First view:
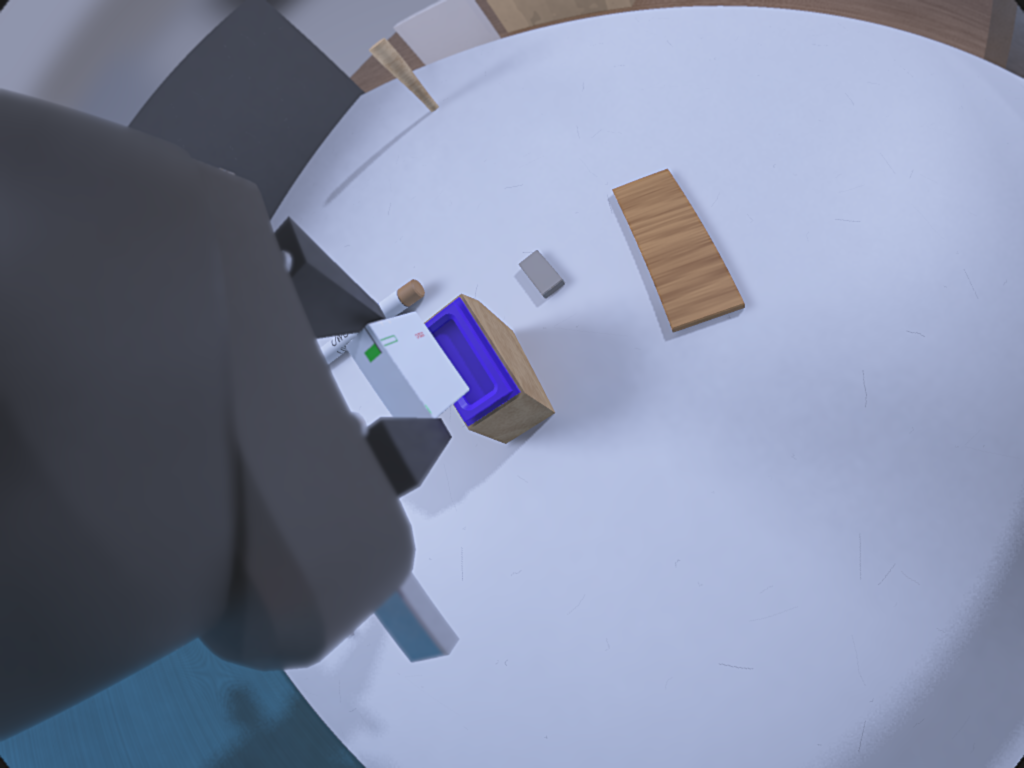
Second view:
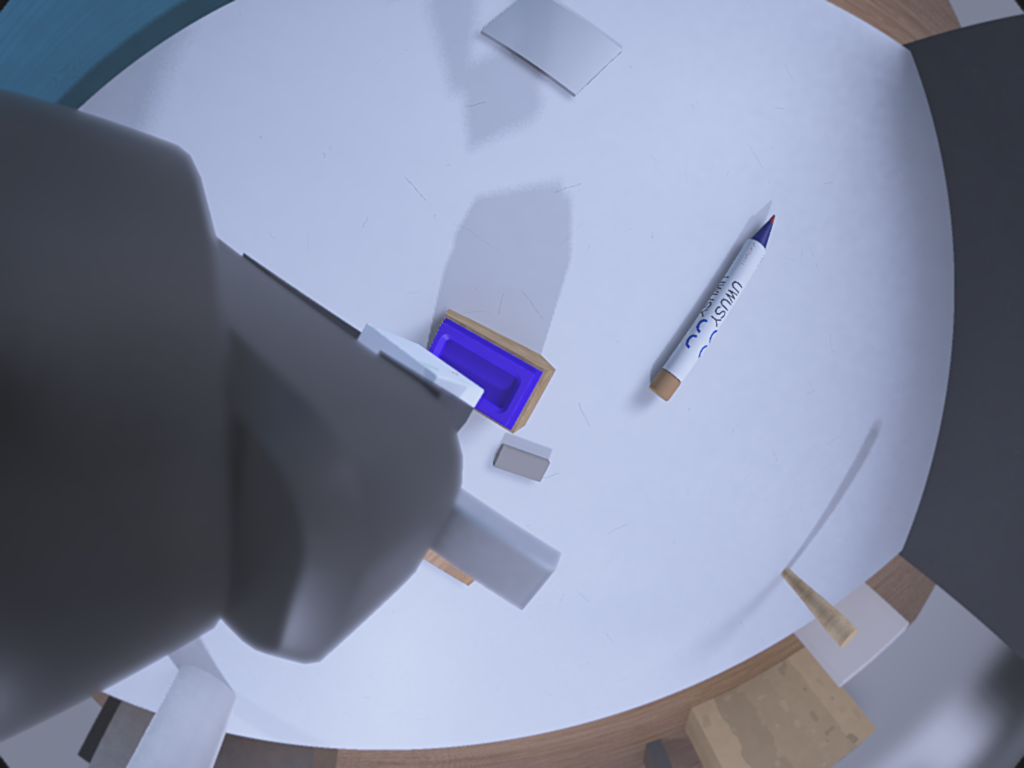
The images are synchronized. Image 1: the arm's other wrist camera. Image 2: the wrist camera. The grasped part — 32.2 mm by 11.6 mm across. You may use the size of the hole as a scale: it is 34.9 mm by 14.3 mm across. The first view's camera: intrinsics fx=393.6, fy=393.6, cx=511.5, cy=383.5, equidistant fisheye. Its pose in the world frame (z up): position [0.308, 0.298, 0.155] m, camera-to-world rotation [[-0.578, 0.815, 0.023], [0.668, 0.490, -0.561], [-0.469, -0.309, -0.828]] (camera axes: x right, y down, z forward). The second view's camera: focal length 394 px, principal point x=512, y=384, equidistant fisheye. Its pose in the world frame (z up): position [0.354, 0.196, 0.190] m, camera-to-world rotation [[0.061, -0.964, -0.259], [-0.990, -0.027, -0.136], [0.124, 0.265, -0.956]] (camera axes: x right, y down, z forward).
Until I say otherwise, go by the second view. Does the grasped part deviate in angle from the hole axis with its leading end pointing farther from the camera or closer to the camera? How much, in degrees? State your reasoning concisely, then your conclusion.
Leading end at x=440, y=380
10 mm back along its center line: x=423, y=375
If it were straight, that would be at x=426, y=381
The difference has a component of 2.6 px farther from the camera
At about 2.8 px/mm, that's 2.6 / 2.8 = 0.9 mm
Its tail end leans asin(0.9 / 10) = 5° that way, so its leading end points closer to the camera
Answer: Closer, 5°

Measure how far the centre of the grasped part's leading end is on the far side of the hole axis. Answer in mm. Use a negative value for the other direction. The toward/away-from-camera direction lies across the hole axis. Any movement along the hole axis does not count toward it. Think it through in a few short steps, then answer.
The second view: leading end at x=440, y=380, hole at x=472, y=373
The first view: leading end at x=430, y=359, hole at x=457, y=361
Let g be the gap along the axis, d the offset away from the second view's camera, and s the offset downward in the second view
s ≈ 1.5 mm
In the second view it looks 11.0 mm out along the axis: 0.36 g + 0.93 d - 0.01 s = 11.0
In the first view it looks 9.4 mm out along the axis: 0.39 g - 0.85 d - 0.35 s = 9.4
Solving: g = 27.8 mm, d = 1.1 mm
Answer: 1.1

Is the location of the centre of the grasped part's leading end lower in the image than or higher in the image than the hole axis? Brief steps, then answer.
Leading end at x=440, y=380, hole at x=472, y=373
Gap along the axis ≈ 27.5 mm
Pushed straight in, it lands at x=470, y=377
Its miss has a component of 3.7 px down in the image
Scale that way ≈ 2.5 px/mm
Offset = 3.7 / 2.5 = 1.5 mm
Answer: Lower

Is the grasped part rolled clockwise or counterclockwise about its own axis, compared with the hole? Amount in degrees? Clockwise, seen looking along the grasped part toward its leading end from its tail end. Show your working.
Across its leading end, its midline runs from x=431, y=394 to x=449, y=365
Matched to the hole, that would run from x=432, y=395 to x=448, y=365
So it's rolled about 1° clockwise
Answer: Clockwise, 1°

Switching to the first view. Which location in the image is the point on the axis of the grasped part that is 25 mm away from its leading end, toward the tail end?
x=392, y=379

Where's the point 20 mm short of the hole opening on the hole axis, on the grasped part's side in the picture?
x=436, y=361

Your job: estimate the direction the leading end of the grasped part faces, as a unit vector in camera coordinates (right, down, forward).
[0.25, -0.29, 0.92]

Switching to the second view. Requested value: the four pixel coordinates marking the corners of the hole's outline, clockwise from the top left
x=445, y=337, x=517, y=379, x=500, y=410, x=430, y=367

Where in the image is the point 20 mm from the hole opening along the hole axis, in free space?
x=451, y=374

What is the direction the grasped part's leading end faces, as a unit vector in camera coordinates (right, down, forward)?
[0.37, 0.15, 0.92]

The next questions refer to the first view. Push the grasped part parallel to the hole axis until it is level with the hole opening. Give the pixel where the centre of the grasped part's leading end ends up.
x=461, y=359

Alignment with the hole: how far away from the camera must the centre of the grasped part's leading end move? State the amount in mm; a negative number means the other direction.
1.6

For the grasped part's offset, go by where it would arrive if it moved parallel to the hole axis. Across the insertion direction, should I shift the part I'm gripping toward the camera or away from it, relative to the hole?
I should shift it away from the camera.

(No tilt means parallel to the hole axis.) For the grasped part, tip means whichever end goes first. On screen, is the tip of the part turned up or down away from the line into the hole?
up

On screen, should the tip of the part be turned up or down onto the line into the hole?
down
